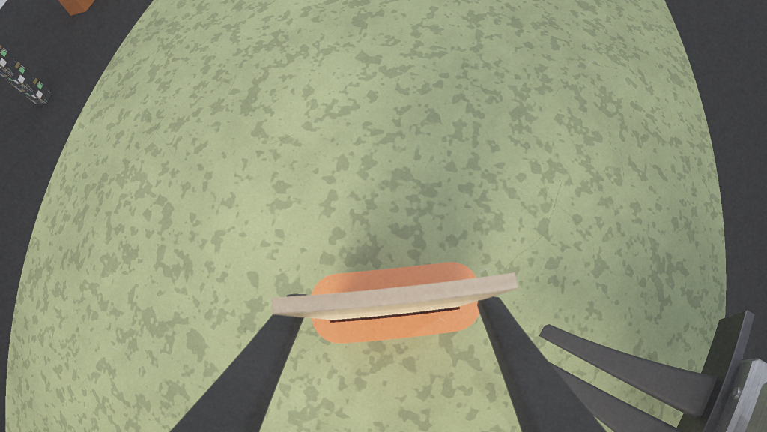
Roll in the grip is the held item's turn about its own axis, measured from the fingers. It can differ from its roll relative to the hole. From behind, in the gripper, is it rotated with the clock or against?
against

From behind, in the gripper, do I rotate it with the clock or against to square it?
with

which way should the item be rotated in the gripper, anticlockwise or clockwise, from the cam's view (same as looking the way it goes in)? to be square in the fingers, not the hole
clockwise
